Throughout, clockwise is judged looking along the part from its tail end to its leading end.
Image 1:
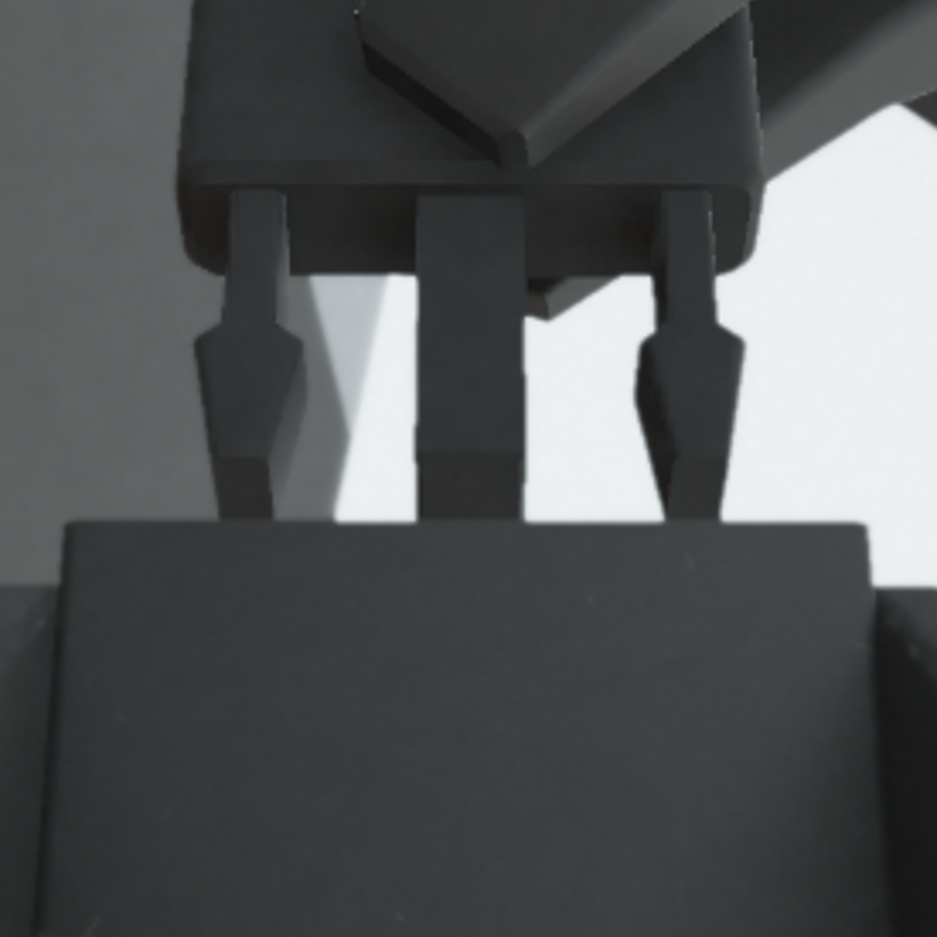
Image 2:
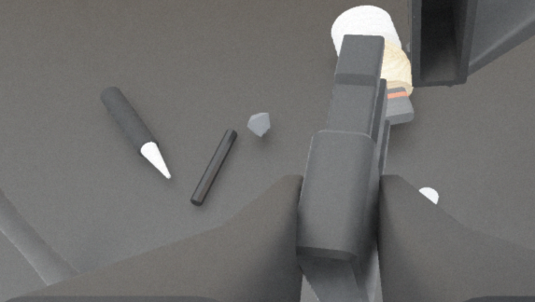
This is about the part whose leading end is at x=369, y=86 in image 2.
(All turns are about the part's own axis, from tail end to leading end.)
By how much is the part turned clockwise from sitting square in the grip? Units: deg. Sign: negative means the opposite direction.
-6
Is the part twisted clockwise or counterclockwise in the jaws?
Counterclockwise
